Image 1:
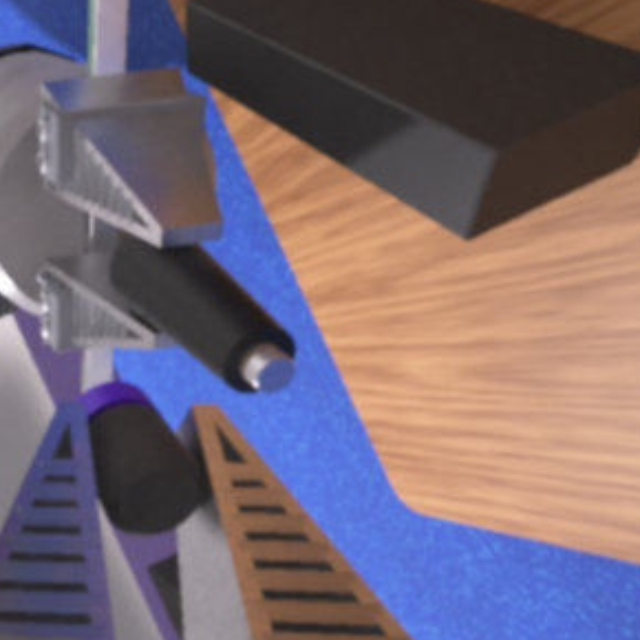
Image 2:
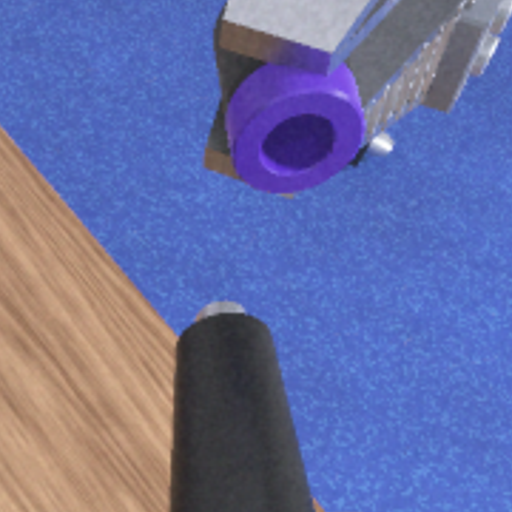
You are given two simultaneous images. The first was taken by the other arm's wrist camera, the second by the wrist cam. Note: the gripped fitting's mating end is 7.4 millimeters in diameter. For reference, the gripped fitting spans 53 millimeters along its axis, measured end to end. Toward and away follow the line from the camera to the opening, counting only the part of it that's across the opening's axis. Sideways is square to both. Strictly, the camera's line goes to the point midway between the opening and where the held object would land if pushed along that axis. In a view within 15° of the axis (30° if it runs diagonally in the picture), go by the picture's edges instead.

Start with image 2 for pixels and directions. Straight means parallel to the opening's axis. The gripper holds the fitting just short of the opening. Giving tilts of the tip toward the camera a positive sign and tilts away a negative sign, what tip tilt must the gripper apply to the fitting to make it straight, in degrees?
+4°
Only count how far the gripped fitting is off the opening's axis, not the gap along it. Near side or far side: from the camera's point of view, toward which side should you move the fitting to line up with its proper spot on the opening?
Near side
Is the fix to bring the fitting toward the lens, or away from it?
Toward the lens, 26.8 mm.
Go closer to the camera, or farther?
Closer.
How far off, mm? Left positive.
13.0 mm
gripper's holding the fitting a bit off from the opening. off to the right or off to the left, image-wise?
to the left
